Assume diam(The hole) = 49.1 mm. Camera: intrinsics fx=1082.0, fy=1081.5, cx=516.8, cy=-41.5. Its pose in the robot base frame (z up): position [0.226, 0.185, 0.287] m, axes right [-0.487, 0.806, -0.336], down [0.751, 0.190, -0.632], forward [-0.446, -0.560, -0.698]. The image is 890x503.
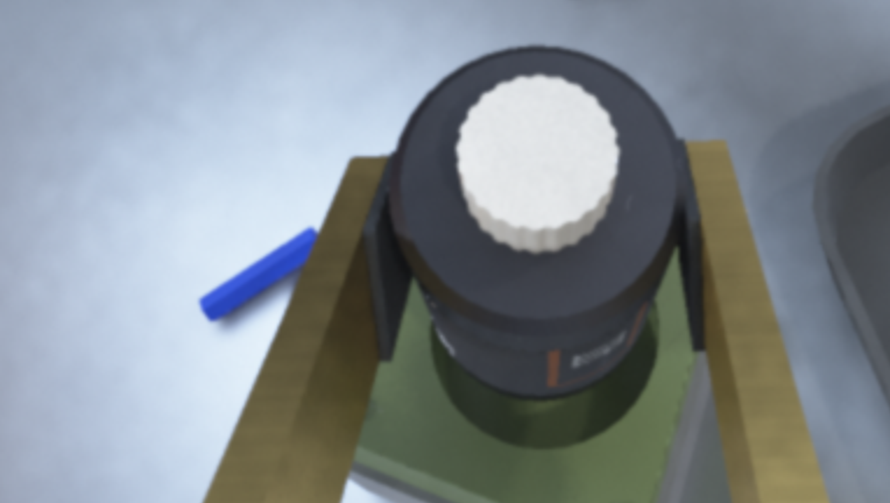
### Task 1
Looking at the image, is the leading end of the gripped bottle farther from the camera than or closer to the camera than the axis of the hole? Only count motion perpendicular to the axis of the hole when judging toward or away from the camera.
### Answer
Farther
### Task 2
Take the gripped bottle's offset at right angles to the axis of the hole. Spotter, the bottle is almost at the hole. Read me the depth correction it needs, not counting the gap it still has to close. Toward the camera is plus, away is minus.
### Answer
+4 mm
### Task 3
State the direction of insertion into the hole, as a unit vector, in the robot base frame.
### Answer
[0.04, -0.26, -0.96]
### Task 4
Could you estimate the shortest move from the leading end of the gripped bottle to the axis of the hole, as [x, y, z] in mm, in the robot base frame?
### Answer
[3.2, 1.8, -0.4]
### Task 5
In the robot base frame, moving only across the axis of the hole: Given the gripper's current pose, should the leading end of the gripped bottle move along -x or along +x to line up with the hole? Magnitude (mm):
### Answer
+x, 3 mm
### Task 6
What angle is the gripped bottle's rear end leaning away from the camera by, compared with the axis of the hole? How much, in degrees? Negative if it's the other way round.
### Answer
-8
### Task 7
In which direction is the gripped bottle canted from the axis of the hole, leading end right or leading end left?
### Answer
Left
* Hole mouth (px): (543, 326)
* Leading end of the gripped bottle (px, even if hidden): (538, 286)
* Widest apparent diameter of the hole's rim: 232 px
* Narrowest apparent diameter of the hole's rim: 227 px
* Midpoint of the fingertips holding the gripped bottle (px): (540, 204)
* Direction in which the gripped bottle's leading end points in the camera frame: [0.02, 0.49, 0.87]
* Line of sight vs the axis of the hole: 18°
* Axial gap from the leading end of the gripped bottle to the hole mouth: 14 mm
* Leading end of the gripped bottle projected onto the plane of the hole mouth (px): (543, 309)
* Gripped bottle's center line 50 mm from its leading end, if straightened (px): (515, 183)
